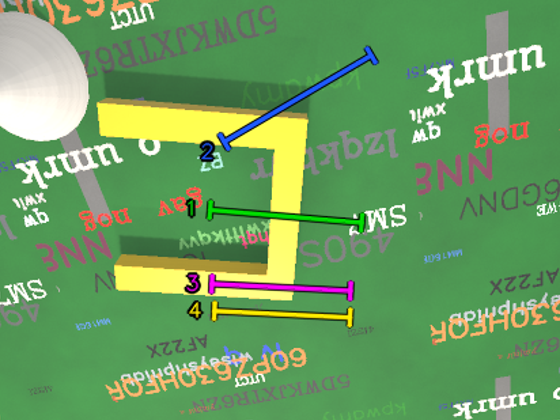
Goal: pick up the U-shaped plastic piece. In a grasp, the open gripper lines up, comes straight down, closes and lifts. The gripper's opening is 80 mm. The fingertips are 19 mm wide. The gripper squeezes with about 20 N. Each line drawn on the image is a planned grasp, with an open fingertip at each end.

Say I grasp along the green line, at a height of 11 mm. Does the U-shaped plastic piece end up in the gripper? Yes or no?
Yes
